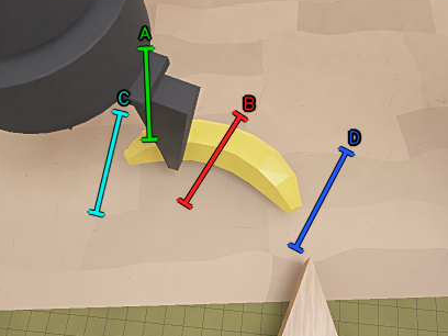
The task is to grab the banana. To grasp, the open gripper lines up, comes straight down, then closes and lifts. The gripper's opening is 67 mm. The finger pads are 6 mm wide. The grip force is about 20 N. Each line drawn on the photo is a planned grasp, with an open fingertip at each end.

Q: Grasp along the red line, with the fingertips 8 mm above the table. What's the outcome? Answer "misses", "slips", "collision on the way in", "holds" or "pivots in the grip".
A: holds
